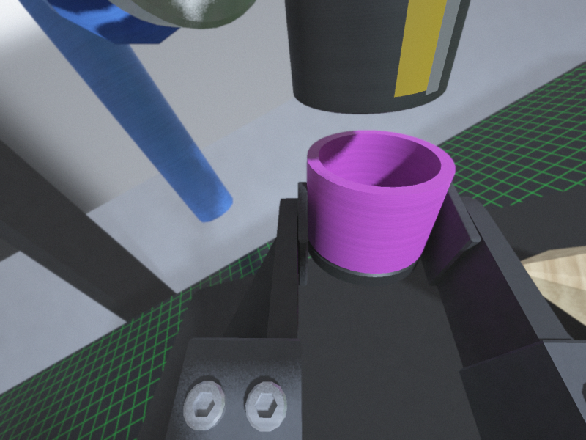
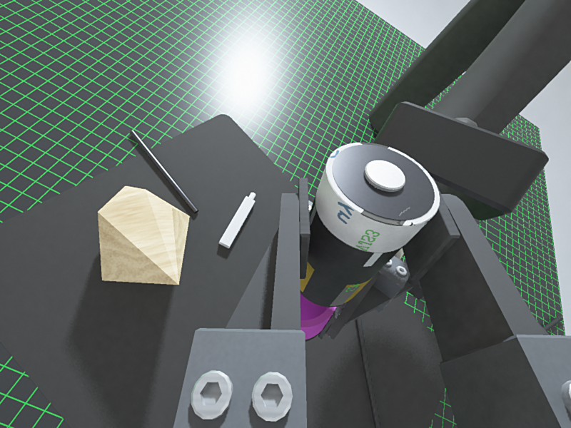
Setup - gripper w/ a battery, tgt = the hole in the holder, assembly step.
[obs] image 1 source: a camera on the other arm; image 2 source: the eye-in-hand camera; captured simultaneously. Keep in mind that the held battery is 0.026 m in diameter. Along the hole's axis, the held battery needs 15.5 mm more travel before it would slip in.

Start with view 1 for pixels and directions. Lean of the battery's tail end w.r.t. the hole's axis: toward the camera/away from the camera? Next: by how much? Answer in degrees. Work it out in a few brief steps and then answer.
If it were straight, the battery would be seen about 78° from end-on
It's seen about 73° from end-on
Its tail end leans 78 - 73 = 5° toward the camera, so its tip points away from the camera
Answer: 5° toward
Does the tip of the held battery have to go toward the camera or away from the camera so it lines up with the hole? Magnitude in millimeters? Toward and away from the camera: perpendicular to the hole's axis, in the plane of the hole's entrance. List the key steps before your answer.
View 1: tip at [365, 87], hole at [377, 155]
View 2: tip at [325, 272], hole at [301, 287]
Let g be the gap along the axis, d the offset away from view 1's camera, and s the offset to the right in view 1
s ≈ -4.5 mm
In view 1 it looks 11.5 mm out along the axis: 0.91 g + 0.42 d + 0.02 s = 11.5
In view 2 it looks 7.4 mm out along the axis: 0.39 g - 0.7 d + 0.6 s = 7.4
Solving: g = 15.4 mm, d = -5.8 mm
Answer: 5.8 mm away
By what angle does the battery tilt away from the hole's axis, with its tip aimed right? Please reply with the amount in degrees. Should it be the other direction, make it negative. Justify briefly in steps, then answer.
Tip at [365, 87]
10 mm back along its center line: [370, 17]
If it were straight, that would be at [374, 17]
The difference has a component of 3.8 px left
At about 6.66 px/mm, that's 3.8 / 6.66 = 0.6 mm
Its tail end leans asin(0.6 / 10) = 3° that way, so its tip points right
Answer: 3
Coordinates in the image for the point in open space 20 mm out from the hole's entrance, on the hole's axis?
[396, 53]
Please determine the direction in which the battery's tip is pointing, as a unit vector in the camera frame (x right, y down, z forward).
[0.10, 0.73, 0.67]
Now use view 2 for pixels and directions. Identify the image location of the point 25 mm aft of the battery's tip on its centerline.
[346, 237]
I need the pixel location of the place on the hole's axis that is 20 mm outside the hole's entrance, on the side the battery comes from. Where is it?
[306, 265]
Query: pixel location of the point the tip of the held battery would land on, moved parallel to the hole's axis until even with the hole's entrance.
[318, 288]
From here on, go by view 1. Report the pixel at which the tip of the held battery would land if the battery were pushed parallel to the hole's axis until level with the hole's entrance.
[354, 165]
